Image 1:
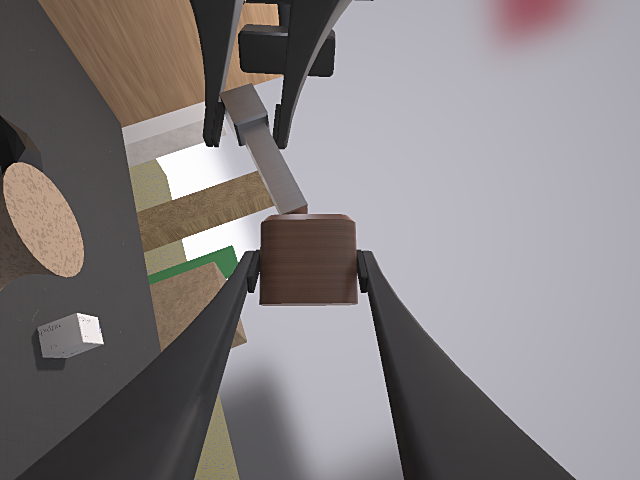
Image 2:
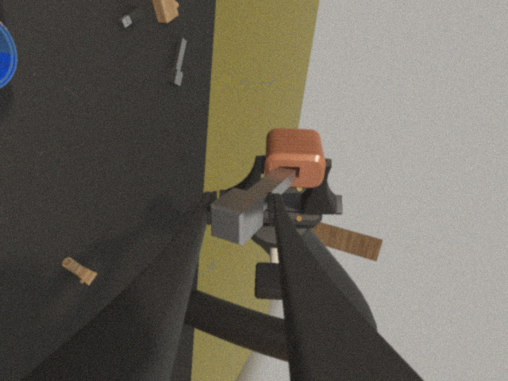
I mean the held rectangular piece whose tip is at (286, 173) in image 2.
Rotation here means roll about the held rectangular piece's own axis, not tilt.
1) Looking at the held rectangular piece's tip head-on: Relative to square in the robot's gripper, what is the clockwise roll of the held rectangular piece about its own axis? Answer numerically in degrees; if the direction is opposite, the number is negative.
0
